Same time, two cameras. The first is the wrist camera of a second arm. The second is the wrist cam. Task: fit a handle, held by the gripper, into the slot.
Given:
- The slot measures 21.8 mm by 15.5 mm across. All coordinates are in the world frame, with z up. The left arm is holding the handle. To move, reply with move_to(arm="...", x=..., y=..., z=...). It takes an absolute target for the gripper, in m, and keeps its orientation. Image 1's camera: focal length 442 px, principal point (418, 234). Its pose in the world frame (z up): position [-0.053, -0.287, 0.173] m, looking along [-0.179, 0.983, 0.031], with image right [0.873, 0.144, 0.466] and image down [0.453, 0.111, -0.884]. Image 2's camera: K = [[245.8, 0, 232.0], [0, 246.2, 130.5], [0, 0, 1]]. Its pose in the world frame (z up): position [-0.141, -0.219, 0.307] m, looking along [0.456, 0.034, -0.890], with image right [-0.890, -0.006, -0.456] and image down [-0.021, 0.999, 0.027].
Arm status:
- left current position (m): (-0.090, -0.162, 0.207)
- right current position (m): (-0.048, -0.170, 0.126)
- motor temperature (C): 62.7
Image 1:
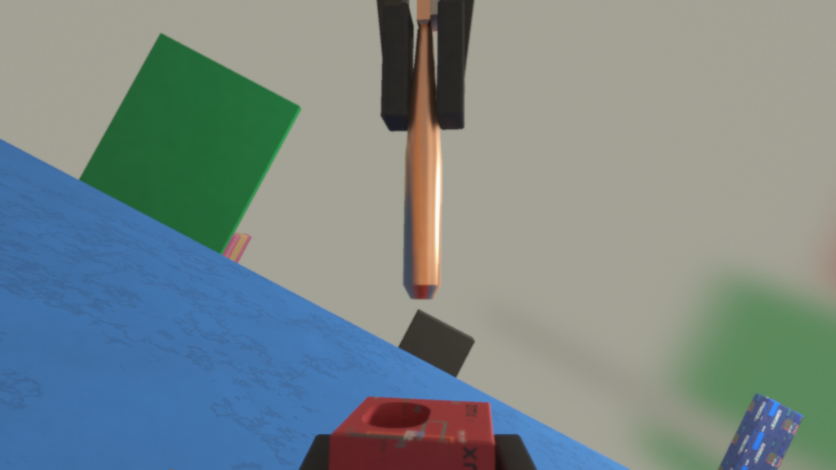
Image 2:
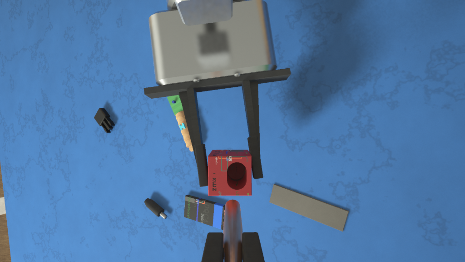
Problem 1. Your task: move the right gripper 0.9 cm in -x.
move_to(arm="right", x=-0.057, y=-0.170, z=0.126)
